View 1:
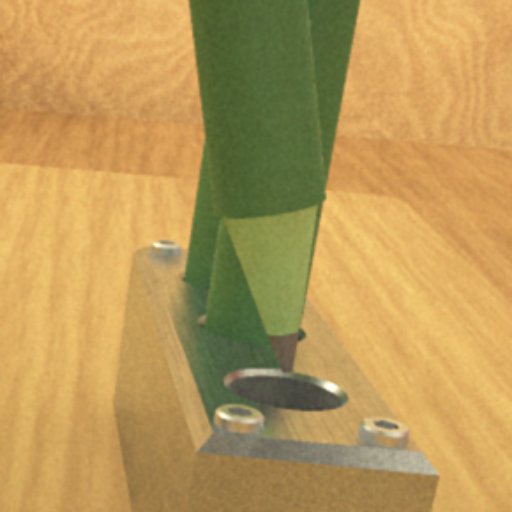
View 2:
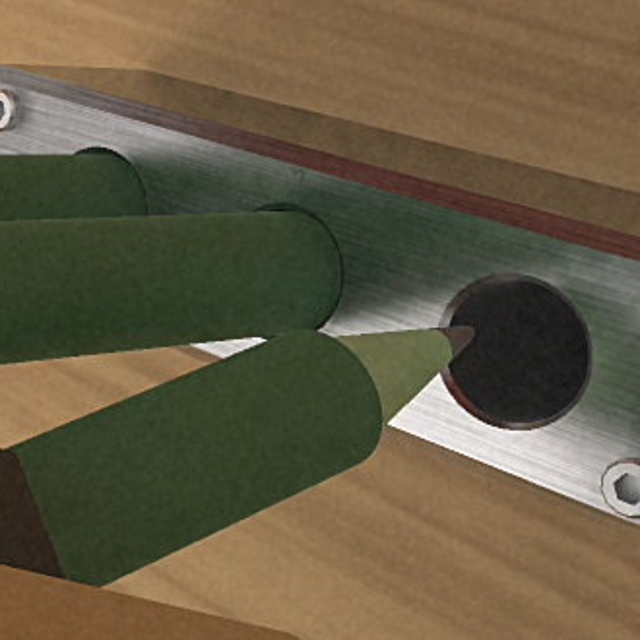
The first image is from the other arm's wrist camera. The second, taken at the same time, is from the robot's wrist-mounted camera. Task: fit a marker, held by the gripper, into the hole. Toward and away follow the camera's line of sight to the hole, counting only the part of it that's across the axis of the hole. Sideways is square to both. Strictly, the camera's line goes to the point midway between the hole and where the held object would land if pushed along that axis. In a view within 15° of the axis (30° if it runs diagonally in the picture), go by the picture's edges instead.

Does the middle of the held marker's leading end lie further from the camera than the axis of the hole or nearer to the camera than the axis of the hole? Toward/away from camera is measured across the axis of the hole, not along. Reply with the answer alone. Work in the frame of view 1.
further
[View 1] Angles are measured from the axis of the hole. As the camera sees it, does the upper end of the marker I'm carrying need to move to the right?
Yes
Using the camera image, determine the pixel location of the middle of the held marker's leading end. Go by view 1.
(287, 371)
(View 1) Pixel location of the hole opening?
(285, 389)
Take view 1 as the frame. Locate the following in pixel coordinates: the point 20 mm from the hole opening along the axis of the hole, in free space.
(311, 244)
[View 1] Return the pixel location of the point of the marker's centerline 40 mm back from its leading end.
(255, 76)
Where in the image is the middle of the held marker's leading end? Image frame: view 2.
(469, 332)
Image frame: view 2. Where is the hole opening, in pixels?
(510, 351)
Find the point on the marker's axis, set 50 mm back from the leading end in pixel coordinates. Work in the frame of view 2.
(117, 488)
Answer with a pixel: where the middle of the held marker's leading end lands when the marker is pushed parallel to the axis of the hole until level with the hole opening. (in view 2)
(475, 331)
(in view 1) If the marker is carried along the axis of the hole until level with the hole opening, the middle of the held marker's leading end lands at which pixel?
(285, 379)
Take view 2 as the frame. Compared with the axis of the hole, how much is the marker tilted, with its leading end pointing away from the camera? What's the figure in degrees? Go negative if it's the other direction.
-9
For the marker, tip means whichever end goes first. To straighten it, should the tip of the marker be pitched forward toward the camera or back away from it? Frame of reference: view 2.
The tip should be pitched back away from the camera.
